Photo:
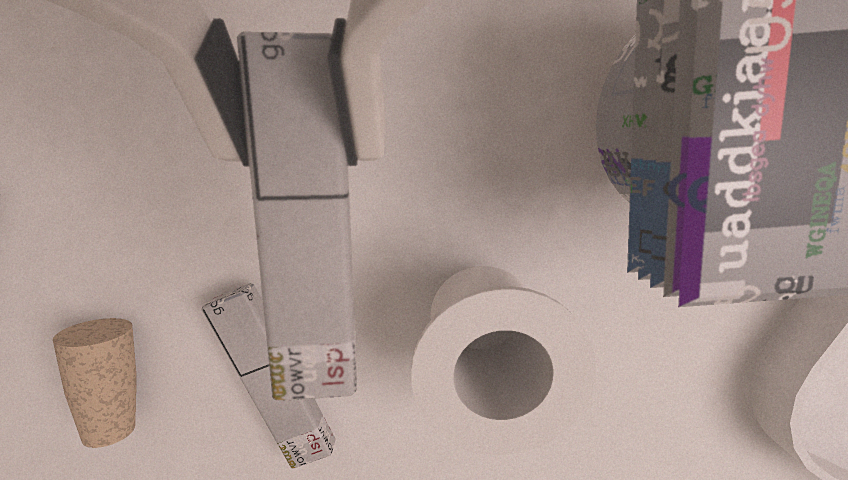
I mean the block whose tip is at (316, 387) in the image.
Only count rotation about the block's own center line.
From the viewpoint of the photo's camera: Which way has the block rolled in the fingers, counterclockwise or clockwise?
Counterclockwise

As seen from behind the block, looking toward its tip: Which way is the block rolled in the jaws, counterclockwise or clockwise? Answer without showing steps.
Counterclockwise

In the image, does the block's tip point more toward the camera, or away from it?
Away

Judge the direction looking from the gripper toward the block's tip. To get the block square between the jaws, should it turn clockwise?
Yes

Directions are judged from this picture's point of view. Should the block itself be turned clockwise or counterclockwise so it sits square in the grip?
Clockwise
